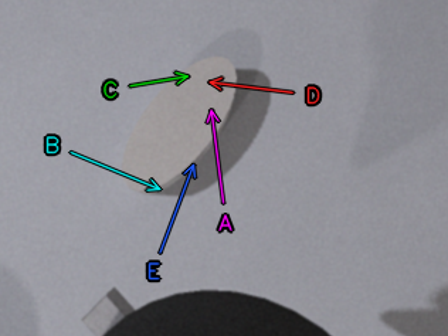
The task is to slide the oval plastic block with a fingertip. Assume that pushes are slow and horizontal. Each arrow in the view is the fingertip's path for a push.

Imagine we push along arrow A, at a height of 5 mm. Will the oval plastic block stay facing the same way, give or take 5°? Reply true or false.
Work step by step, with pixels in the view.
The push goes from (223, 203) to (211, 110).
In the view, it goes mostly up.
The center of mass is at (181, 125).
The push's line passes right of the center of mass.
Pushing up, right of the center of mass, turns it counterclockwise.
Answer: false
